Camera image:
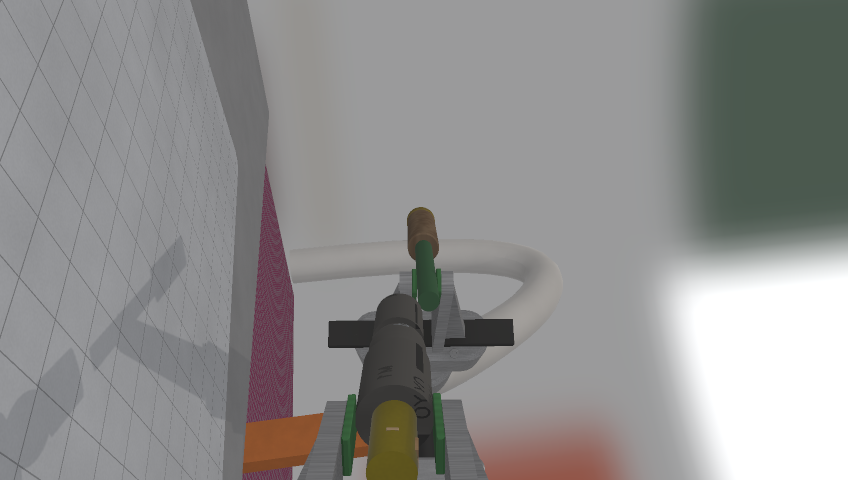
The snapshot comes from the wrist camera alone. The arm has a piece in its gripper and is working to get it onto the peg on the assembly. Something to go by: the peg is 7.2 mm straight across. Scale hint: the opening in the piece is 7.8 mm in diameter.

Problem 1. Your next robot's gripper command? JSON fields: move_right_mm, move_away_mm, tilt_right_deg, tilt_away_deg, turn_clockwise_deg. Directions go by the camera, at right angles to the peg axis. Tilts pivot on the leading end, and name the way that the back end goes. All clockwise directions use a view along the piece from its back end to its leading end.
{"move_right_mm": 9.7, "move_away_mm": 0.5, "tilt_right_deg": 1, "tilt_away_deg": 1, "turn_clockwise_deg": 0}
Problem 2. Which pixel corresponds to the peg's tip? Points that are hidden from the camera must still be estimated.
[428, 301]
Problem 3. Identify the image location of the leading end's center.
[399, 314]
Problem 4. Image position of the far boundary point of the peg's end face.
[429, 311]
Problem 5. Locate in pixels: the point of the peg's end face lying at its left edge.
[417, 301]
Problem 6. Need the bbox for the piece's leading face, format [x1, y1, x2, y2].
[376, 293, 422, 335]
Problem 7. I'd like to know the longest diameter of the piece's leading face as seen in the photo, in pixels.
46 px
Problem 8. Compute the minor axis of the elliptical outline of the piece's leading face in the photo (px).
43 px
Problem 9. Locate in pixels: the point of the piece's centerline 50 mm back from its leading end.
[395, 397]
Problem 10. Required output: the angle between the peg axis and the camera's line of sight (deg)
22.3°
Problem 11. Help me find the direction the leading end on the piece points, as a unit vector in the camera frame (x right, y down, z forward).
[-0.01, -0.28, 0.96]
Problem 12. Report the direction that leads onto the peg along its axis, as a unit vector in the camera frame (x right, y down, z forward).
[-0.02, -0.29, 0.96]
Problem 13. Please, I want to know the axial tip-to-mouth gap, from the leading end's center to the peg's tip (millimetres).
11.3 mm
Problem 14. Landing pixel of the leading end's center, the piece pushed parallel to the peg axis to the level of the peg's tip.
[399, 301]
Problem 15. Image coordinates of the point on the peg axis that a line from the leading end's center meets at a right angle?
[430, 315]
